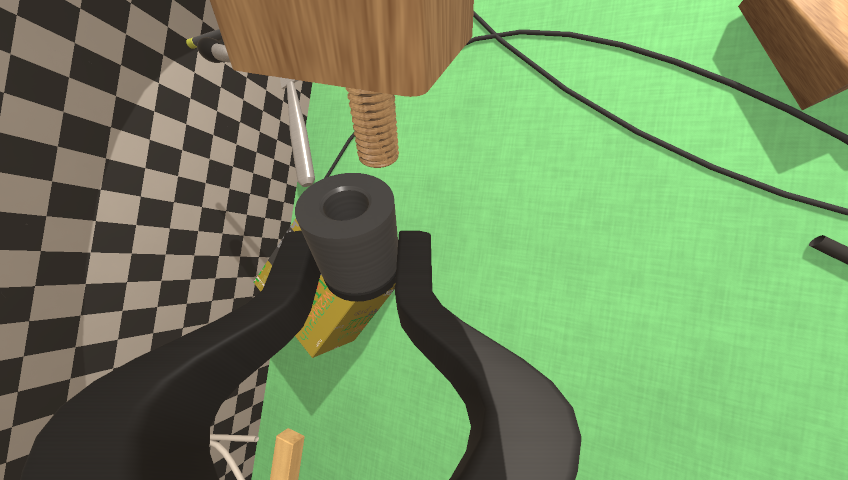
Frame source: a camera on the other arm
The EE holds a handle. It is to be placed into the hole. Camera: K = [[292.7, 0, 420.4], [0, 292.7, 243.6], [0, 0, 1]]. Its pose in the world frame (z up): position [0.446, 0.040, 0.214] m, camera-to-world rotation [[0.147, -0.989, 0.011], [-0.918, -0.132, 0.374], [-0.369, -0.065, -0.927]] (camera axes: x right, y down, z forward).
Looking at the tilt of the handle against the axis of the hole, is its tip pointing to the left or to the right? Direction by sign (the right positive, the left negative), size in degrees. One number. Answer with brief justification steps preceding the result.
Tip at (378, 157)
20 mm back along its center line: (364, 34)
If it were straight, that would be at (363, 34)
The difference has a component of 0.6 px to the right
At about 7.01 px/mm, that's 0.6 / 7.01 = 0.1 mm
Its rear end leans asin(0.1 / 20) = 0° that way
So: 0

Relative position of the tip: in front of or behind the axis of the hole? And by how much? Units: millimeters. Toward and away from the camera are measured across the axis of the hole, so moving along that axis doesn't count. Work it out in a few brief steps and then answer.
Tip at (378, 157), hole at (345, 202)
Gap along the axis ≈ 7.6 mm
Pushed straight in, it lands at (382, 187)
Its miss has a component of 8.5 px away from the viewer
Scale that way ≈ 3.08 px/mm
Offset = 8.5 / 3.08 = 2.8 mm
So: Behind, 2.8 mm

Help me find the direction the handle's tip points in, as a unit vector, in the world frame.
[-0.64, 0.20, -0.74]

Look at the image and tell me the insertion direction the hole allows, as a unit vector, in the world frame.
[-0.63, 0.20, -0.75]

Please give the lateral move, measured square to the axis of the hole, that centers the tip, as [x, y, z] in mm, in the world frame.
[-4.6, 5.0, 5.2]
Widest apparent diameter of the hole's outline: 47 px
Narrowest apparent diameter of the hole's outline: 30 px
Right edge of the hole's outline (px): (368, 198)
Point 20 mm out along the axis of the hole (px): (319, 102)
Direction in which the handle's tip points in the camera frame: [0.00, 0.66, 0.75]
